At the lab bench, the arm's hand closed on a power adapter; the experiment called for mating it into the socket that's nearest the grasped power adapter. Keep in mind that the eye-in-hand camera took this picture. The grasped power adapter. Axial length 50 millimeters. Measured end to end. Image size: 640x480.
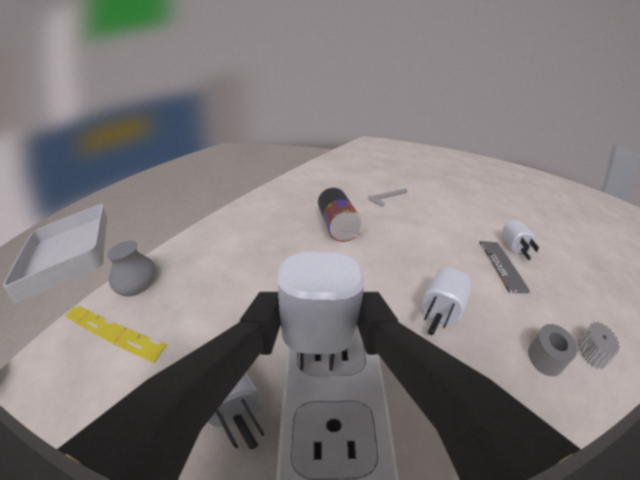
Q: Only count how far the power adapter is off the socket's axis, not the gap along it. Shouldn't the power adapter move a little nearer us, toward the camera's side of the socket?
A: No
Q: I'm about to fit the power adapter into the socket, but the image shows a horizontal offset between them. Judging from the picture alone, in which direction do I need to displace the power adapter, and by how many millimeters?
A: Right, 6.7 mm.
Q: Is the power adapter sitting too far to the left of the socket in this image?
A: Yes
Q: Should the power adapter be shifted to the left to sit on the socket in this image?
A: No
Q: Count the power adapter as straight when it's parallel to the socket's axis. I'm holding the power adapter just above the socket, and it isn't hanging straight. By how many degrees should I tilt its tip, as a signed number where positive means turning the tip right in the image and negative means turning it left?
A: 2°
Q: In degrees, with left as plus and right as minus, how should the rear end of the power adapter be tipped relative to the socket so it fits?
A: +2°
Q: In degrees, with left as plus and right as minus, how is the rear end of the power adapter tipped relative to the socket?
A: -2°
